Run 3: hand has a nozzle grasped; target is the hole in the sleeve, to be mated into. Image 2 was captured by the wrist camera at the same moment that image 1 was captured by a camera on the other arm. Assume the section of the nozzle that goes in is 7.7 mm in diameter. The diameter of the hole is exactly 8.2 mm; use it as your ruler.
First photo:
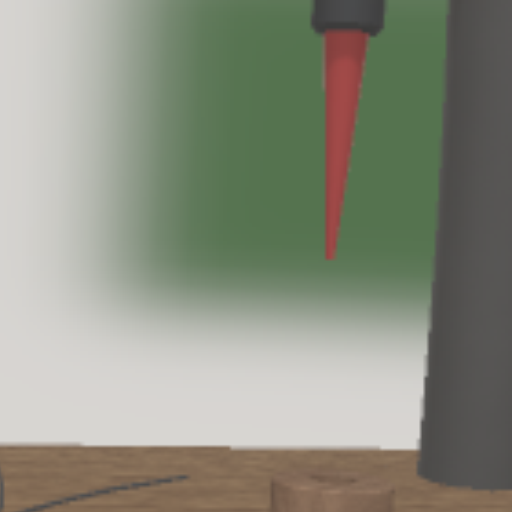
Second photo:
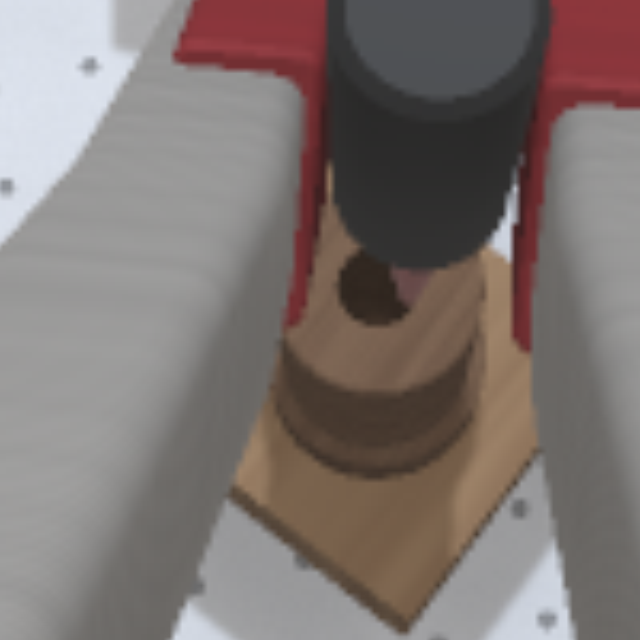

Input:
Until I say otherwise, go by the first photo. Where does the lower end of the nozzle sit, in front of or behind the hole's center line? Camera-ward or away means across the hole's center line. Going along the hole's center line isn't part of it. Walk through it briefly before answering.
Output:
Lower end at (329, 259), hole at (333, 479)
Gap along the axis ≈ 38.2 mm
Pushed straight in, it lands at (313, 470)
Its miss has a component of 7.7 px away from the viewer
Scale that way ≈ 0.96 px/mm
Offset = 7.7 / 0.96 = 8.0 mm
Final answer: Behind
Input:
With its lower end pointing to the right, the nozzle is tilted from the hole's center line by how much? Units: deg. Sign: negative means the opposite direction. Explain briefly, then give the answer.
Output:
Lower end at (329, 259)
30 mm back along its center line: (343, 83)
If it were straight, that would be at (343, 83)
The difference has a component of 0.4 px to the left
At about 5.83 px/mm, that's 0.4 / 5.83 = 0.1 mm
Its top leans asin(0.1 / 30) = 0° that way
Final answer: 0
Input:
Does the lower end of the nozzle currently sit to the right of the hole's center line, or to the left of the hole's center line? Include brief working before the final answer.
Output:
Lower end at (329, 259), hole at (333, 479)
Gap along the axis ≈ 38.2 mm
Pushed straight in, it lands at (313, 470)
Its miss has a component of 20.0 px to the left
Scale that way ≈ 5.6 px/mm
Offset = 20.0 / 5.6 = 3.6 mm
Final answer: Left
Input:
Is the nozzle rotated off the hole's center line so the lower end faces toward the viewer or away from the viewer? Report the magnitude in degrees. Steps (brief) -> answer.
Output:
If it were straight, the nozzle would be seen about 89° from end-on
It's seen about 89° from end-on
Its top leans 89 - 89 = 0°
Final answer: 0°
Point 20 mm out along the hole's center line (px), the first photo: (342, 366)
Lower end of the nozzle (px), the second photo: (409, 296)
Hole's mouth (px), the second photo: (378, 286)
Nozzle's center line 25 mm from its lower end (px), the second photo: (416, 229)
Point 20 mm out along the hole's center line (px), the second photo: (379, 243)
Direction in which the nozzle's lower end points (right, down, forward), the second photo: [-0.01, 0.34, 0.94]
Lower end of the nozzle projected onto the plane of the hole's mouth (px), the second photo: (402, 370)
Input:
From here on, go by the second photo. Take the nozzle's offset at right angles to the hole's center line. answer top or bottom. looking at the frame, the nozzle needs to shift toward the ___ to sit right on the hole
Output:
top
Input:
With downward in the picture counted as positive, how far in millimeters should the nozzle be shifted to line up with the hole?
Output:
-8.5 mm
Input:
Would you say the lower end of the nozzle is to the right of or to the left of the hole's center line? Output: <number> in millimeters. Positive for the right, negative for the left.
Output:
2.4
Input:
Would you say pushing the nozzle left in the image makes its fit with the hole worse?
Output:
No
